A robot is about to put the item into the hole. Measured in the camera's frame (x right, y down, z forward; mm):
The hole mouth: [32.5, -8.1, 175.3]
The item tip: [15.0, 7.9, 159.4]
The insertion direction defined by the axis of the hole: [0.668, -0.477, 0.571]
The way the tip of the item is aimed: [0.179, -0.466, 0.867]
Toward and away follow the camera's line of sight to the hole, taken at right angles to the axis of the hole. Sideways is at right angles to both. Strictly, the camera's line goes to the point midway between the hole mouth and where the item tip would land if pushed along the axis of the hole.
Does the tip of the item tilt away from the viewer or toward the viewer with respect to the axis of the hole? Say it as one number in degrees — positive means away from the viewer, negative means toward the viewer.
28
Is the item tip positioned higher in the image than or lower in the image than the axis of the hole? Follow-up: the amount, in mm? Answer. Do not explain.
Lower, 2.8 mm
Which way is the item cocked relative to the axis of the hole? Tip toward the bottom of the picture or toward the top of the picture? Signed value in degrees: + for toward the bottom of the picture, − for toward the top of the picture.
-19
